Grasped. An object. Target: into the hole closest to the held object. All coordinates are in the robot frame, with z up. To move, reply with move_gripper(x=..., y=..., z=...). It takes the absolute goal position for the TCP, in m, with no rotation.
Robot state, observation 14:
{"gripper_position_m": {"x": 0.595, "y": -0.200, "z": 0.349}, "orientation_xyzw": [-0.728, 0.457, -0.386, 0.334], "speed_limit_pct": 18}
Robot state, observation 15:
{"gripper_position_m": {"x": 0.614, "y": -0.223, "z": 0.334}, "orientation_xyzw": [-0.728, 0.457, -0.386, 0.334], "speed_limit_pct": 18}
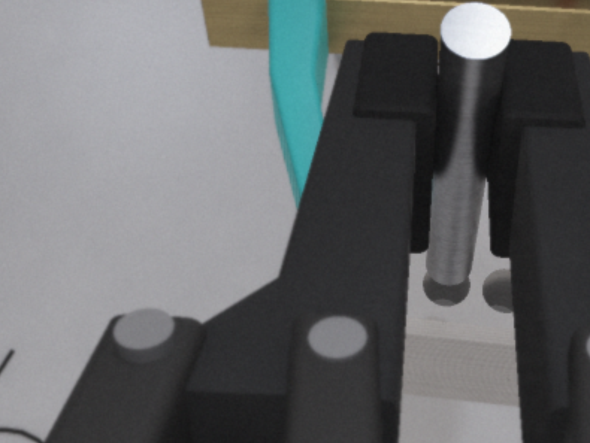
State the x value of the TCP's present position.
0.614
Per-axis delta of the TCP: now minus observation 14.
{"x": 0.019, "y": -0.023, "z": -0.015}
